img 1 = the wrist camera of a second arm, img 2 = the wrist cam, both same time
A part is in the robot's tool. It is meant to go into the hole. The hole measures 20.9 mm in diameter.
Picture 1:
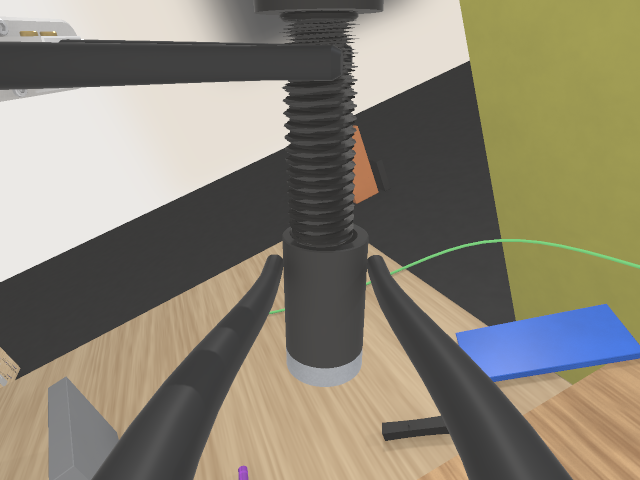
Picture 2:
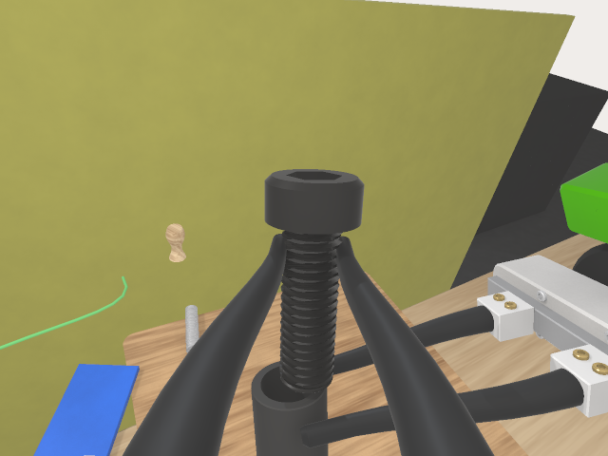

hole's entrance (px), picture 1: (325, 233)
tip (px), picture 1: (321, 233)
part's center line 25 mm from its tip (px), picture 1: (320, 153)
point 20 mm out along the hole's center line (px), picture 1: (326, 172)
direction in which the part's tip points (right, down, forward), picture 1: [0.01, 0.90, 0.45]
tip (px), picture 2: (306, 376)
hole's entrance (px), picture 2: (289, 382)
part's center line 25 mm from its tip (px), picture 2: (308, 315)
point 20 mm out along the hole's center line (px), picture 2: (286, 334)
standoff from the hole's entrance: 2.6 mm
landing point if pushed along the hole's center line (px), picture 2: (306, 382)
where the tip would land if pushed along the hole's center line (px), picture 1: (321, 241)

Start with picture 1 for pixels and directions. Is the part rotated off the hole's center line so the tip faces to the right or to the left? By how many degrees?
1 degree right

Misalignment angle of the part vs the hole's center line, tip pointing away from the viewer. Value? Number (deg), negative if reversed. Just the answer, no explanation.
4

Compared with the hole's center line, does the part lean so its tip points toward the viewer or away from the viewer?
away

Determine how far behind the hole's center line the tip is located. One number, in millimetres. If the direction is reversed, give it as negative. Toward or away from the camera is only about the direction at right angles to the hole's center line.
-6.3

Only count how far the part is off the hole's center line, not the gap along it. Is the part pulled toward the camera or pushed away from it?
pulled

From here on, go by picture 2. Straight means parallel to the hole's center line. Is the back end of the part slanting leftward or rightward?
It slants rightward.
